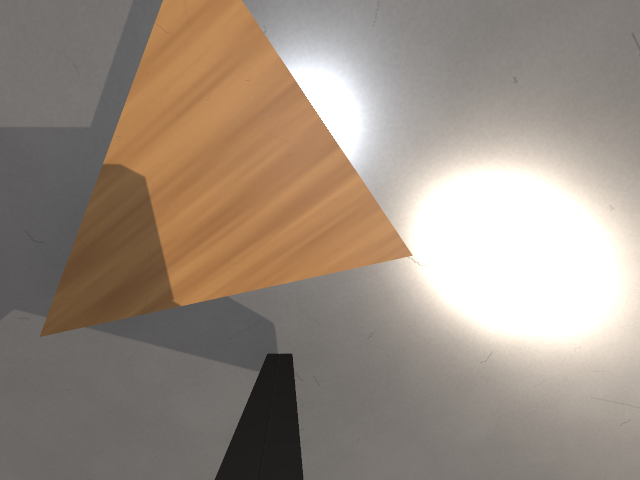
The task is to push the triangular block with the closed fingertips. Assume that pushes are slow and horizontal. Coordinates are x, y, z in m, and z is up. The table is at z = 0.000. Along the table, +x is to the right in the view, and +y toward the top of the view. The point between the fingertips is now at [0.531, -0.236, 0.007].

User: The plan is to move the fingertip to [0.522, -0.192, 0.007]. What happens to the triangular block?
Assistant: It slides along with almost no turn.
